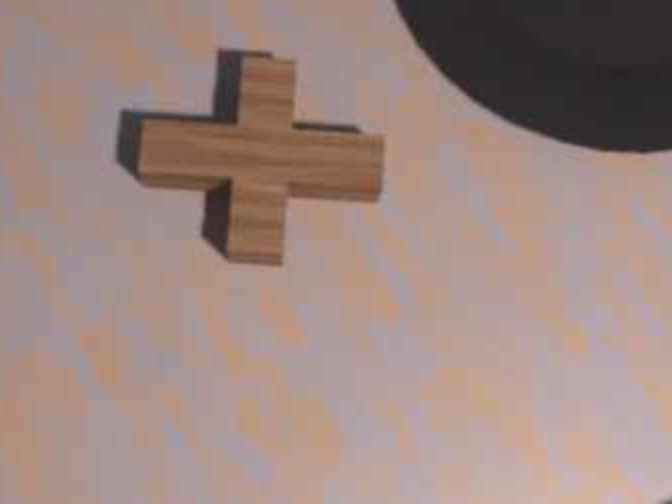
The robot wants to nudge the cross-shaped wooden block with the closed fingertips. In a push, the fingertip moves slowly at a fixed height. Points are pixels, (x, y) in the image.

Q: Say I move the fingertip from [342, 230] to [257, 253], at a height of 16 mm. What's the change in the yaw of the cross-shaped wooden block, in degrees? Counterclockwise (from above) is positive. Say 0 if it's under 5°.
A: -21
